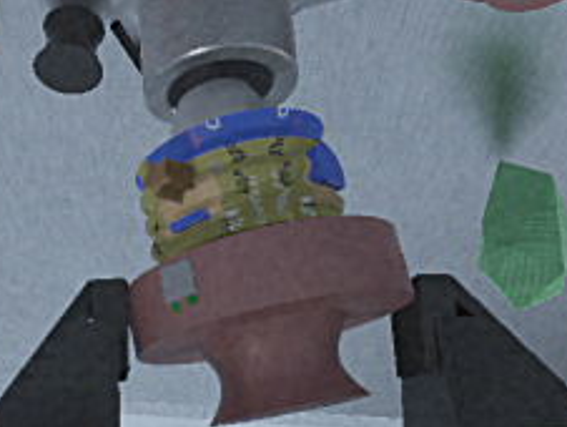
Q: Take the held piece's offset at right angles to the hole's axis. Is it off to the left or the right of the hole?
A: left

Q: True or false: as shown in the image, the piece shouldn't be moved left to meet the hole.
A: True

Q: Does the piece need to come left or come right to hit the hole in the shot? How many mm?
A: Right, 2 mm

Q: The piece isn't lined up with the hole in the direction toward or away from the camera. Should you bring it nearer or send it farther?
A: Farther

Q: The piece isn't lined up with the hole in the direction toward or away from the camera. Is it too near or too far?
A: Too near

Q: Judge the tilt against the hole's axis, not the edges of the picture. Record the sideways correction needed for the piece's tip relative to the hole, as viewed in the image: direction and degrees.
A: Right, 8°
